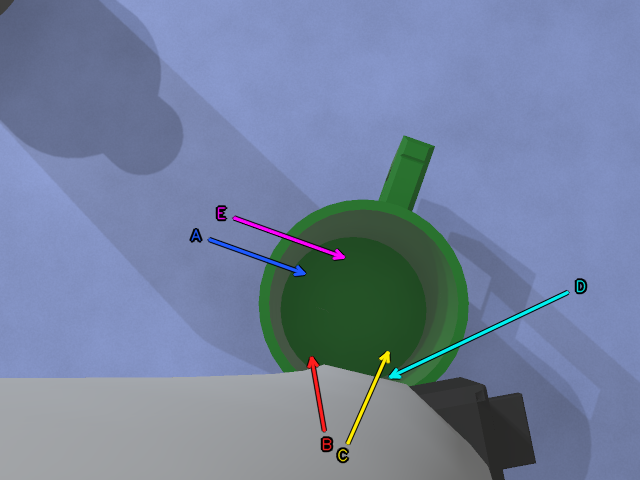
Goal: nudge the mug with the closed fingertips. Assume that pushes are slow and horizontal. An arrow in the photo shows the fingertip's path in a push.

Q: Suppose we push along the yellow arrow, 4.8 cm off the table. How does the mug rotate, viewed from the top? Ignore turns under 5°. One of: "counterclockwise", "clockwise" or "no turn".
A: counterclockwise
